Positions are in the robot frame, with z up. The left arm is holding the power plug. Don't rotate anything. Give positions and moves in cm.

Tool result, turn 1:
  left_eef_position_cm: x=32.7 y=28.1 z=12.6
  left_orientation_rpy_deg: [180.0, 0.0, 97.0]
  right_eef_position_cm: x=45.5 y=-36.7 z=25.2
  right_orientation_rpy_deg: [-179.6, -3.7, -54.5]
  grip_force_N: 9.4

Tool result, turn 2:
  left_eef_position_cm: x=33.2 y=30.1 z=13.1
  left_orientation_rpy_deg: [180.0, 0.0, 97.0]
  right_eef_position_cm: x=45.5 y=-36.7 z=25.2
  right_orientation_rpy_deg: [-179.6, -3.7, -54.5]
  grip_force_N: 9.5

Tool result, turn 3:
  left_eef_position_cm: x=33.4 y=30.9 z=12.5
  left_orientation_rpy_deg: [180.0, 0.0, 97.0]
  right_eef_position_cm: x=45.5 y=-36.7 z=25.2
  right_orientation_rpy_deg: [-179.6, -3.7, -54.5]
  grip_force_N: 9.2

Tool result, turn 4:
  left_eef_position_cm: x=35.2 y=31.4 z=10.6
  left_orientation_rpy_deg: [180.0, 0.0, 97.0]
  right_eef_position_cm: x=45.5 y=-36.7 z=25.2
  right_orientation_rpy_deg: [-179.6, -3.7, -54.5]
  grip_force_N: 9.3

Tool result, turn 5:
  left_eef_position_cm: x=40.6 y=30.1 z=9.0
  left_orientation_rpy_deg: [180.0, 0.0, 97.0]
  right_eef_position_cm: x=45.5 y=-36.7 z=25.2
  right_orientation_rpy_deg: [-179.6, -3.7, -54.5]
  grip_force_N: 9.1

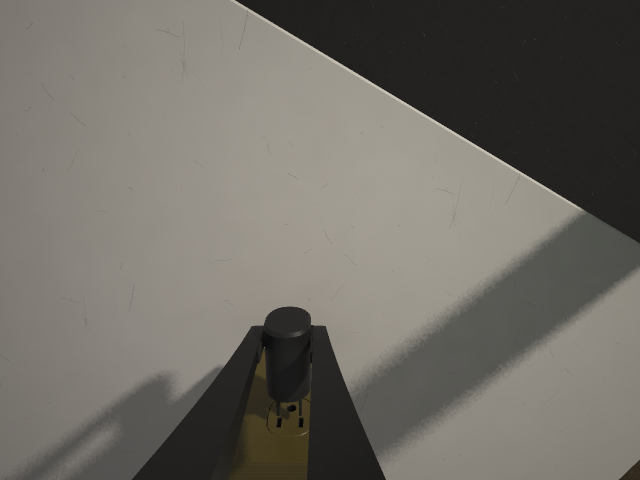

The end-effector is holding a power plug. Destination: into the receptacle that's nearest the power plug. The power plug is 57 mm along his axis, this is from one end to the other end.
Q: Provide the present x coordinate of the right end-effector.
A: 45.5 cm

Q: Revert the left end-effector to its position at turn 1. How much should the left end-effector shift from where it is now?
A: x=-7.9 y=-2.0 z=3.6

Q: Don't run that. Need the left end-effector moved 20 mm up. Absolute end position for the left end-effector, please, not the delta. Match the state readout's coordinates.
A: x=40.6 y=30.1 z=11.0
